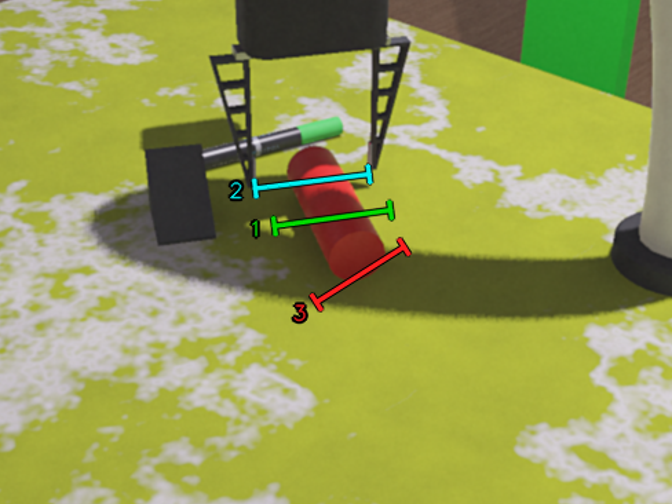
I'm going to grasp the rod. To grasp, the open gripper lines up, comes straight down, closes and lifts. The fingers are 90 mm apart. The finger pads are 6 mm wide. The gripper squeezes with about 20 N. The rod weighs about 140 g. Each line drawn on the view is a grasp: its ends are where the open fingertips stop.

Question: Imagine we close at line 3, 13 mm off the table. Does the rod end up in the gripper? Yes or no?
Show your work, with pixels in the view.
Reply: Open fingertips: (316, 302) and (404, 246)
Way in: clear.
The fingers overlap it by 22 mm from their tips.
They only catch its edge, so the first finger pushes it aside.
Answer: No
